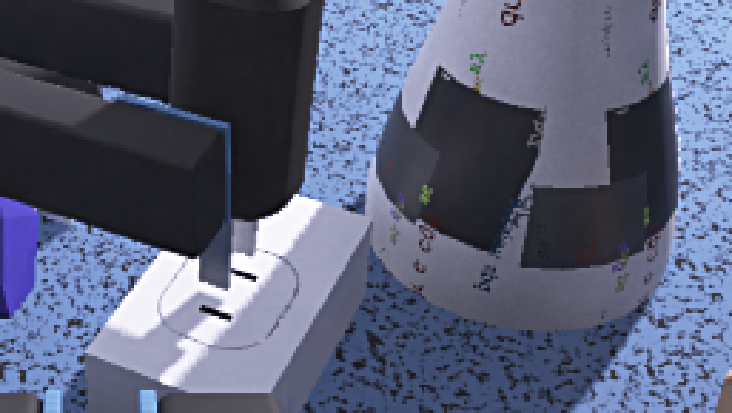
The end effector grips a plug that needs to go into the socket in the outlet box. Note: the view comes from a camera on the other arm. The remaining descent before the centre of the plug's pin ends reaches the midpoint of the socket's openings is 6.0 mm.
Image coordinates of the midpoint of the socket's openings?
x=229, y=293

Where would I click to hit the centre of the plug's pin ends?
x=227, y=269

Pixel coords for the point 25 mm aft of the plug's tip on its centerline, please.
x=236, y=161

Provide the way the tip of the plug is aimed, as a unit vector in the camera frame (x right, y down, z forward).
[-0.02, 0.87, 0.49]

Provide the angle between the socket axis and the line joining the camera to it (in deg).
47

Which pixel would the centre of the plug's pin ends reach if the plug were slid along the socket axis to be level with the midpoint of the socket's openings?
x=226, y=291

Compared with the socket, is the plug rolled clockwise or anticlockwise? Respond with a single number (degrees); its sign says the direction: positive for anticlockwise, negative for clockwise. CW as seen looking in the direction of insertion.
0

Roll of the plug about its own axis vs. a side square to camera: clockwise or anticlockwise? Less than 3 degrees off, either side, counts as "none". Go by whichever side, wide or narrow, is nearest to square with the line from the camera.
clockwise

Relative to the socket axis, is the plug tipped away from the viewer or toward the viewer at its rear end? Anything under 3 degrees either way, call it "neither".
away

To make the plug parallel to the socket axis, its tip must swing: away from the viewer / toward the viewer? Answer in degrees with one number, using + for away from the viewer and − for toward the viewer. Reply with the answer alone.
+7

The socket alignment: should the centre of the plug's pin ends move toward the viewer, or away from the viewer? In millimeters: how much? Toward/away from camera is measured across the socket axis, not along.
0.7 mm toward

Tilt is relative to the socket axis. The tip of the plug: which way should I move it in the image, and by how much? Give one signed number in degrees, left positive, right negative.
-3°
